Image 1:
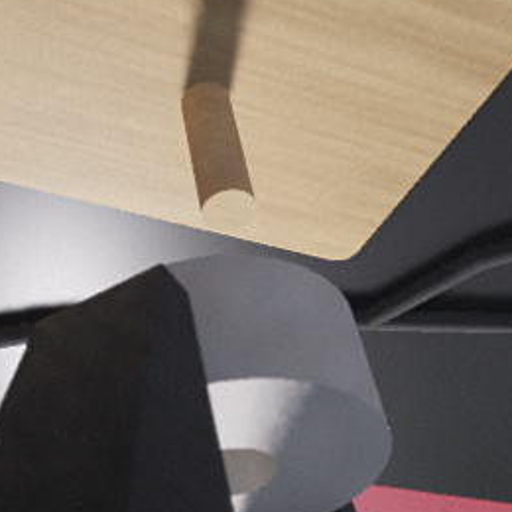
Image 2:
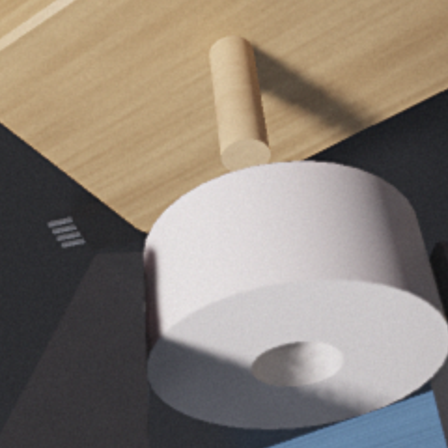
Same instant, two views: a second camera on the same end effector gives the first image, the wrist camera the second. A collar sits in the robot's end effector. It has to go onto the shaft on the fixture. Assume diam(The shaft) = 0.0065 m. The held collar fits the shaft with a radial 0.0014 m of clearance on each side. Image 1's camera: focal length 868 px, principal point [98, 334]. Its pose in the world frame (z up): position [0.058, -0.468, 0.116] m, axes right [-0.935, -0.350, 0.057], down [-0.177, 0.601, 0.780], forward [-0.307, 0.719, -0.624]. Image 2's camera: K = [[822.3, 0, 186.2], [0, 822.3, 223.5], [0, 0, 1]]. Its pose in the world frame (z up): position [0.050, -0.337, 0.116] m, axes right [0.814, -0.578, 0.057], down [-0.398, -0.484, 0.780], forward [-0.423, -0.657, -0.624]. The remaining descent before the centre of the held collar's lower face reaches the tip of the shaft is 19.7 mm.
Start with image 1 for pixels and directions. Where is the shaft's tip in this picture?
[228, 211]
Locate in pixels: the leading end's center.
[206, 354]
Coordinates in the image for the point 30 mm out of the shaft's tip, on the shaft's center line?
[275, 425]
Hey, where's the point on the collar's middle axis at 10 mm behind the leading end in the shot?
[221, 435]
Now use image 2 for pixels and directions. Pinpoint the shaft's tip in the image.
[245, 156]
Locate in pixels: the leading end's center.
[279, 251]
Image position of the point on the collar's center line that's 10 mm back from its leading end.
[291, 328]
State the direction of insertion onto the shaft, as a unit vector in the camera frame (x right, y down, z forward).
[-0.06, -0.78, 0.62]
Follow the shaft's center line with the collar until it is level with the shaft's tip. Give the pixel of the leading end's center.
[260, 128]
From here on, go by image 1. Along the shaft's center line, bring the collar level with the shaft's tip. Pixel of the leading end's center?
[184, 222]
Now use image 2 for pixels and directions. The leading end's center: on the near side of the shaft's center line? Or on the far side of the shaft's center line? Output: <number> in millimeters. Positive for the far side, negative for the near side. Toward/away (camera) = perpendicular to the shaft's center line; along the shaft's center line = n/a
-4.9
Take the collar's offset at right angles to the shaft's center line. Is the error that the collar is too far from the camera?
No
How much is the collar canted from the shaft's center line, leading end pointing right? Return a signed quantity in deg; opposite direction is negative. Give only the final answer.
0
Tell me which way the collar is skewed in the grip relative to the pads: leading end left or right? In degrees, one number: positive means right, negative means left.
0
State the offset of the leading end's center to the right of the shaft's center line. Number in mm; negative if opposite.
2.4
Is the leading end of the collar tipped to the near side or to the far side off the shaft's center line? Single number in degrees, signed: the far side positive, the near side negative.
0
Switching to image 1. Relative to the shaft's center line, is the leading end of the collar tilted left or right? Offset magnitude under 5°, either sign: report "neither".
neither
